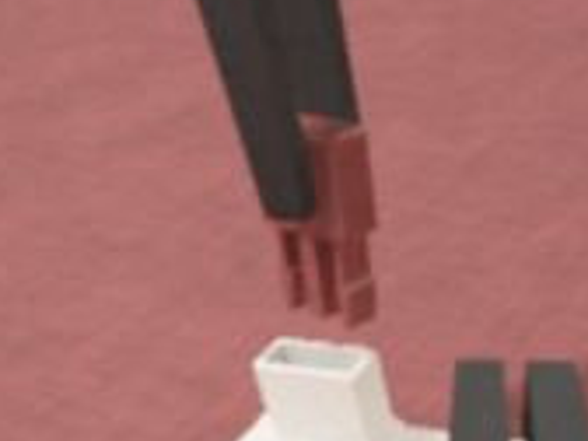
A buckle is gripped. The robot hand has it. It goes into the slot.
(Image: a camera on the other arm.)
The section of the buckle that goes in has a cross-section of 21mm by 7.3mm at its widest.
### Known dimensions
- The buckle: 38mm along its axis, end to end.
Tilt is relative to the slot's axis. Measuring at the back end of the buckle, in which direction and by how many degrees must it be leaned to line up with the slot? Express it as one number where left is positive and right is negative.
+5.8°
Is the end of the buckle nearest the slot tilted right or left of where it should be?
left
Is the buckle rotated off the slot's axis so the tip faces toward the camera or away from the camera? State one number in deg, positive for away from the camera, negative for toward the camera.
-5.6
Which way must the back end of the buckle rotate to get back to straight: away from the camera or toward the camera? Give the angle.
Toward the camera, 5.6°
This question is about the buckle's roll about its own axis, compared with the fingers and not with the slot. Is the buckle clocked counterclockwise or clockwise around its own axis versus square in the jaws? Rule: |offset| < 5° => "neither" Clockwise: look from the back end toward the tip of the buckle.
clockwise
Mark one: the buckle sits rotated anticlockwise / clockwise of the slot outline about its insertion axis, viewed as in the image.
clockwise
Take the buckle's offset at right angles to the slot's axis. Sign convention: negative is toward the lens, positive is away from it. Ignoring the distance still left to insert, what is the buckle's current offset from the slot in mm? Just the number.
-3.9
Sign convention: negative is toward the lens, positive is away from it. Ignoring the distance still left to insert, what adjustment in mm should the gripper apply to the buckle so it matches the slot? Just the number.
3.9
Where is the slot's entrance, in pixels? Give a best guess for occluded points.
[314, 357]
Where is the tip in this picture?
[331, 312]
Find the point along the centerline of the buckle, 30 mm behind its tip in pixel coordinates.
[310, 165]
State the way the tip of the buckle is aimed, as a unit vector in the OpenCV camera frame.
[0.10, 0.91, 0.41]
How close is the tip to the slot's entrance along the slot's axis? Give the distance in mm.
11.1 mm
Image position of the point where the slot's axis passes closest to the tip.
[301, 310]
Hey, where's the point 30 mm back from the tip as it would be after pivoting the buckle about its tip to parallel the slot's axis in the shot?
[296, 174]
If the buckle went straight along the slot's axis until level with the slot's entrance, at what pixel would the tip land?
[343, 359]
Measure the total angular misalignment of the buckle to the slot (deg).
8.1°
